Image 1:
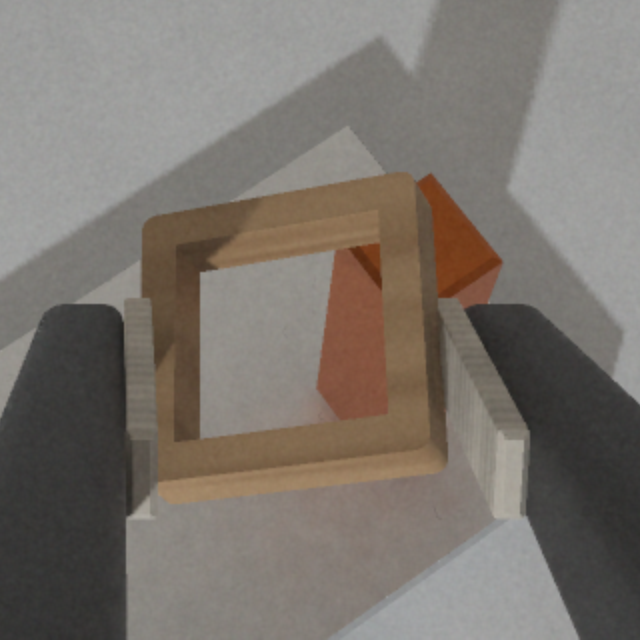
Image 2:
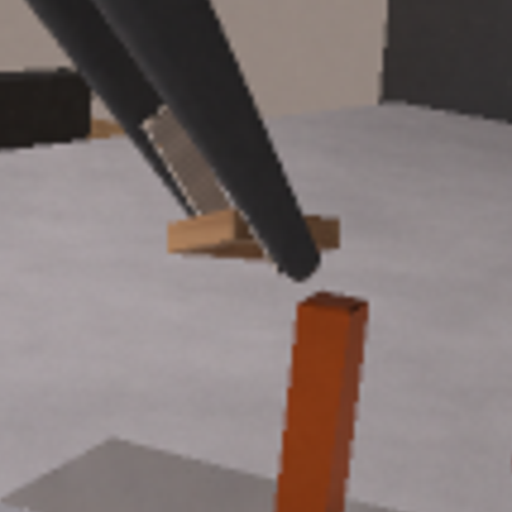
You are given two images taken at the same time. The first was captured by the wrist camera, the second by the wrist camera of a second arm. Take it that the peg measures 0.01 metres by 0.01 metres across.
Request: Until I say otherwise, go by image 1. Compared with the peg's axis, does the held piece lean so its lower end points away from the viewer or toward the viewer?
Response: Toward
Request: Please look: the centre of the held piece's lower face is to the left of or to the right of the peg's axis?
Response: Left
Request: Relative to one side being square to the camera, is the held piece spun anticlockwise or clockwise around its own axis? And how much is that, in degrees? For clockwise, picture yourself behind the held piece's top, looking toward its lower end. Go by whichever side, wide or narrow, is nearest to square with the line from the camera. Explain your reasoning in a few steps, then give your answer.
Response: Across its lower end, its midline runs from (165, 371) to (441, 330)
Square to the camera, that would run from (189, 445) to (409, 258)
So it's rolled about 35° clockwise
So: Clockwise, 35 deg
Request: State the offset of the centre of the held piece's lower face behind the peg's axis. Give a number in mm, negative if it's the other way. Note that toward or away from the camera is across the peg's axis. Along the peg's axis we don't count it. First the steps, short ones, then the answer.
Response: Image 1: lower end at (299, 351), peg at (420, 245)
Image 2: lower end at (252, 251), peg at (334, 299)
Let g be the gap along the axis, d the offset away from image 1's camera, and s the offset to the right in image 1
s ≈ -8.1 mm
In image 1 it looks -10.6 mm out along the axis: 0.36 g + 0.93 d + 0.07 s = -10.6
In image 2 it looks 7.0 mm out along the axis: 0.97 g + 0.1 d - 0.24 s = 7.0
Solving: g = 6.6 mm, d = -13.3 mm
So: -13.3
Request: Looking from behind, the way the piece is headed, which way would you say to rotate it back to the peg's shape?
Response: Counterclockwise.
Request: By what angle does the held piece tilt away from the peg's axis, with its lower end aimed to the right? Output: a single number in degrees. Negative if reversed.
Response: 21
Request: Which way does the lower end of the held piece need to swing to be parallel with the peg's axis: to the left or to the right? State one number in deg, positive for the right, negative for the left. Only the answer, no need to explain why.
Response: -21
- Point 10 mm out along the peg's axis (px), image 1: (431, 201)
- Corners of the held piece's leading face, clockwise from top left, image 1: (167, 245), (432, 199), (450, 472), (163, 507)
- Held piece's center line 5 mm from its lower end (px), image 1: (278, 327)
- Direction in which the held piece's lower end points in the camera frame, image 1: [0.40, 0.46, 0.79]
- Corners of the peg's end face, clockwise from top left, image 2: (302, 300), (321, 290), (364, 299), (347, 309)
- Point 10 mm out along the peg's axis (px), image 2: (340, 245)
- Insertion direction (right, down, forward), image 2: [-0.07, 0.97, 0.22]
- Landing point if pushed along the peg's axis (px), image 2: (248, 287)
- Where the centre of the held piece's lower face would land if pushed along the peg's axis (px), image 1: (297, 376)
